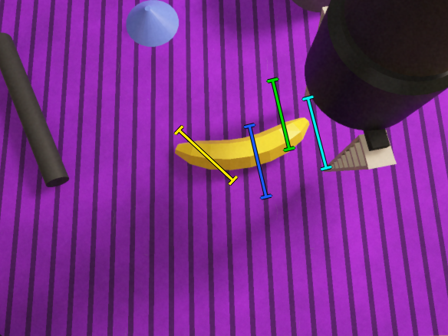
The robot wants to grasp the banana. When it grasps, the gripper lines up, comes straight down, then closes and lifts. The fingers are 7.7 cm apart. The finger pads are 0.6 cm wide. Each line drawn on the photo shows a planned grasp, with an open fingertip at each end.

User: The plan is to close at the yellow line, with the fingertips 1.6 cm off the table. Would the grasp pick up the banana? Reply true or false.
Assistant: false
